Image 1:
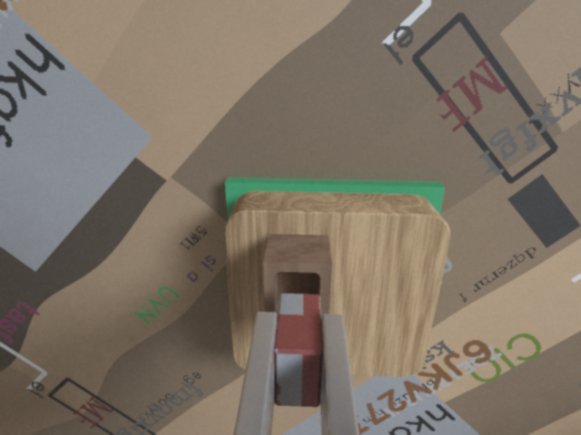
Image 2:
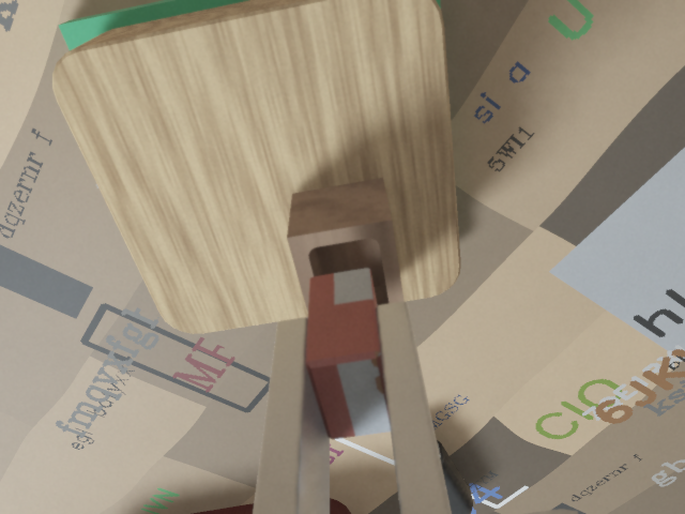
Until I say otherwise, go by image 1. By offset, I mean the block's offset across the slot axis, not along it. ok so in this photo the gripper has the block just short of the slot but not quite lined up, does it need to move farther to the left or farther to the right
farther to the left
